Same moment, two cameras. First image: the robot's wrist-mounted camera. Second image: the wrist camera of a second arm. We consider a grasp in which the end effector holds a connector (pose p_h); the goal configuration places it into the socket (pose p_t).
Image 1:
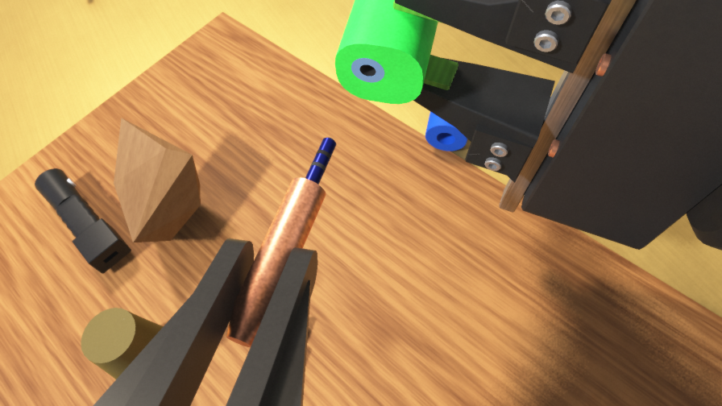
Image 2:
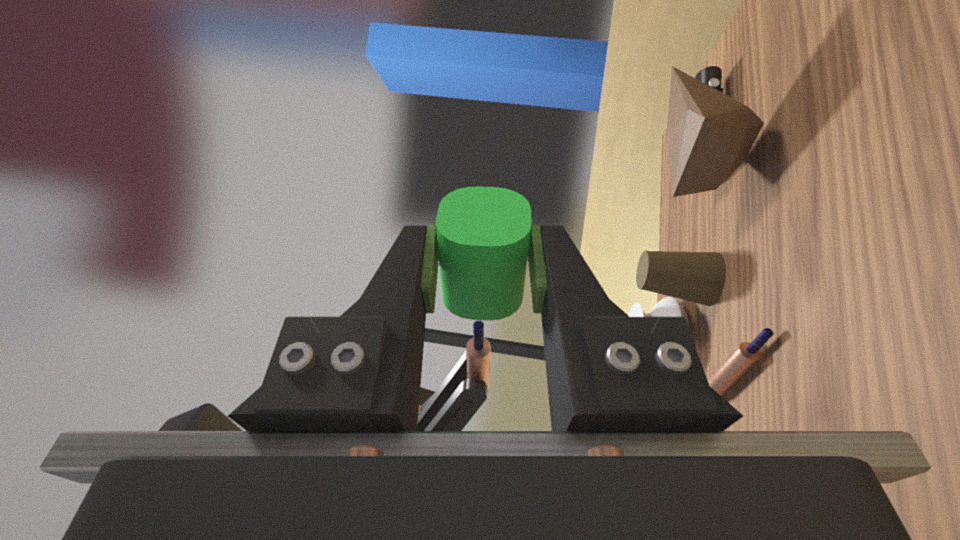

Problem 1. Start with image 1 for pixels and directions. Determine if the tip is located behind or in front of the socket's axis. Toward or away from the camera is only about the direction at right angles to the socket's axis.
behind

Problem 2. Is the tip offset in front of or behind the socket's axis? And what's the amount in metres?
behind, 0.0010 m

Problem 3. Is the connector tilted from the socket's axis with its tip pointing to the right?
yes

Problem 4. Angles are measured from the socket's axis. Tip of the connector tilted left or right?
Right

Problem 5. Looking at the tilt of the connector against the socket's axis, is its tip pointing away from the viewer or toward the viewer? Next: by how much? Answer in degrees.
toward, 1°

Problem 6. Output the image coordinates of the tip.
(330, 140)

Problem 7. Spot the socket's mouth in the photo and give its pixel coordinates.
(367, 70)

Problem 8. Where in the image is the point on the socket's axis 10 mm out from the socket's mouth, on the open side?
(358, 100)

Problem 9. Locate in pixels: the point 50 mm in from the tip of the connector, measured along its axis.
(241, 335)

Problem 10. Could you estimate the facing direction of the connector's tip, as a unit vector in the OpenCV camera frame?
[0.33, -0.84, 0.43]

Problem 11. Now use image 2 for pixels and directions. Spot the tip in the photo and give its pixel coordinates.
(478, 323)

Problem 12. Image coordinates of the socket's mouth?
(478, 279)

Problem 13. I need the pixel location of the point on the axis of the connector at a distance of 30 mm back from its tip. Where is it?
(478, 369)

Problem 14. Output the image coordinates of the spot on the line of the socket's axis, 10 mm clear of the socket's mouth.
(478, 304)

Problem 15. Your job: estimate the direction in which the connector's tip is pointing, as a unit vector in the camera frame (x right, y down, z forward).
[0.00, -0.66, -0.75]

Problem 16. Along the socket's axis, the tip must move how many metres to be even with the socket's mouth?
0.0232 m

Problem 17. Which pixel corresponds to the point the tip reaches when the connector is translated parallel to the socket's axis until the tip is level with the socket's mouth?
(479, 270)

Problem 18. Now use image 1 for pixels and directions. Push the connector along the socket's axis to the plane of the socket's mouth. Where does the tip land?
(353, 68)
